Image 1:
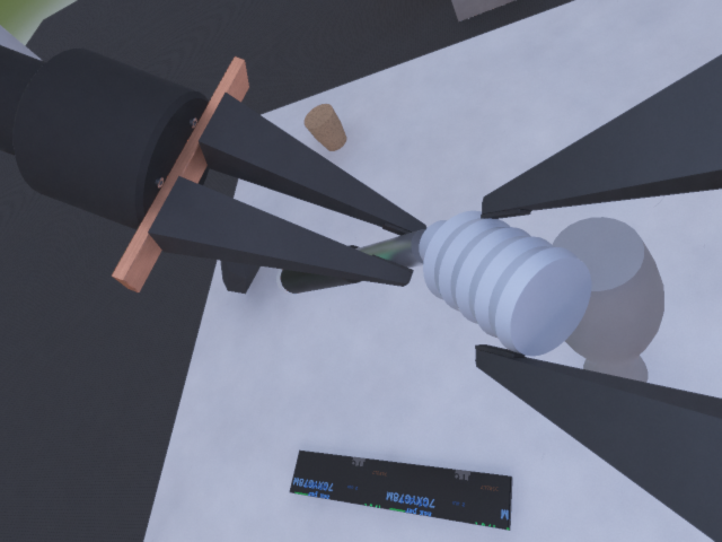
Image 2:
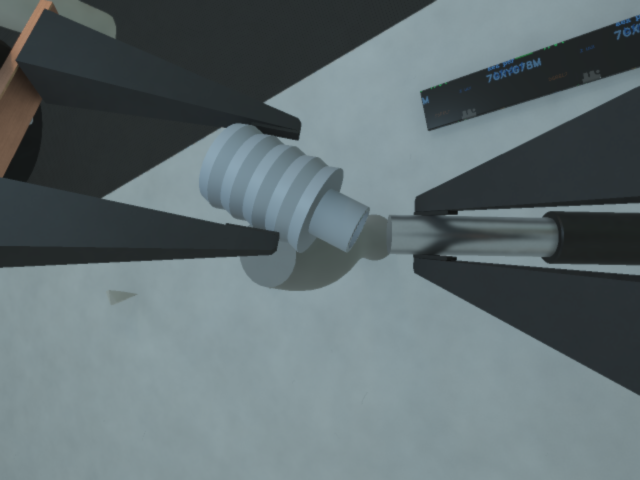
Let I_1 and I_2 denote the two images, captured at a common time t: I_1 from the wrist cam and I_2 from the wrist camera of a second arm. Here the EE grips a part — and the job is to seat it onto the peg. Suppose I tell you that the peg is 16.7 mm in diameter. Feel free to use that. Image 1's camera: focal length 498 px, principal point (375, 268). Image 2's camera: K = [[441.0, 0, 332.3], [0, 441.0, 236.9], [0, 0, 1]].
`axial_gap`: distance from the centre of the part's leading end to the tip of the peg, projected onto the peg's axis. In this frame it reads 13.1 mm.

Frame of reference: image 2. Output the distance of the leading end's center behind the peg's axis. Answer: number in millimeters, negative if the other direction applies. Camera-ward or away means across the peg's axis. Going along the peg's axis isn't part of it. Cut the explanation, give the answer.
-2
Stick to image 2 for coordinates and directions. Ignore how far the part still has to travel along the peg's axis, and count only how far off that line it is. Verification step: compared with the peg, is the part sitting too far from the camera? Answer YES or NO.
NO
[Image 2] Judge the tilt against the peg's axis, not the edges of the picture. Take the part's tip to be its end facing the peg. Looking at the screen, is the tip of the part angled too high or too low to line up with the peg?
Too low
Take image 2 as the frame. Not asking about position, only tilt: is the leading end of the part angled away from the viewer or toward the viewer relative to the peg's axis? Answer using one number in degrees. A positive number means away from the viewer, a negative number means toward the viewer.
-12
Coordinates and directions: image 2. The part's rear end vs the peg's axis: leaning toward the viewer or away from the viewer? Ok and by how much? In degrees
12° away
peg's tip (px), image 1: (425, 246)
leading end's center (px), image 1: (438, 242)
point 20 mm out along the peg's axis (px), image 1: (453, 240)
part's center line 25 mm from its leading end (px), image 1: (474, 263)
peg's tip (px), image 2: (389, 234)
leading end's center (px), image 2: (358, 230)
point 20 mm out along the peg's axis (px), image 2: (341, 233)
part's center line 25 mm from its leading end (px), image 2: (306, 203)
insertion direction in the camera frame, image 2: [1.00, 0.02, 0.02]
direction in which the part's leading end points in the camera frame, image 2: [0.87, 0.45, -0.17]
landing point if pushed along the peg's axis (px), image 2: (390, 230)
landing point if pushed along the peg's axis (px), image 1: (420, 247)
